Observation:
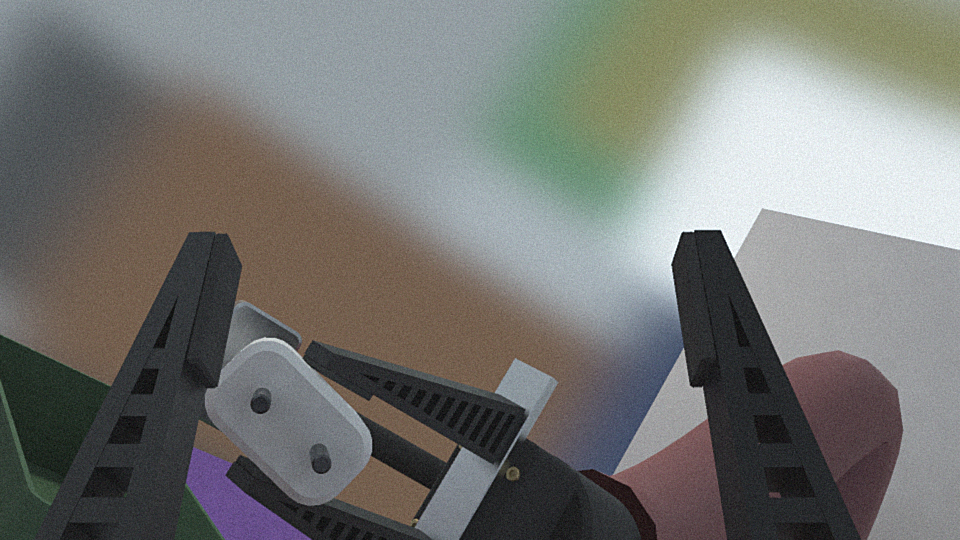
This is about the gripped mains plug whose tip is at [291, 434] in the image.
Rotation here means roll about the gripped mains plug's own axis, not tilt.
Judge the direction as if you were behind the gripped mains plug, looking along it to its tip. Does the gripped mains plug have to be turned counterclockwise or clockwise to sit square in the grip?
clockwise
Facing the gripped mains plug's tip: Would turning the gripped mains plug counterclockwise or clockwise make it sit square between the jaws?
counterclockwise
